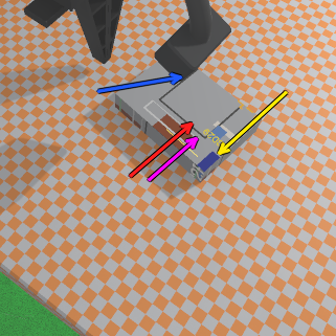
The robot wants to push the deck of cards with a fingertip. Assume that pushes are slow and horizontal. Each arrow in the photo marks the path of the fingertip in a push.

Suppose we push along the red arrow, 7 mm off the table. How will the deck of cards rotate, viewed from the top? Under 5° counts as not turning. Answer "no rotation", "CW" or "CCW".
CCW
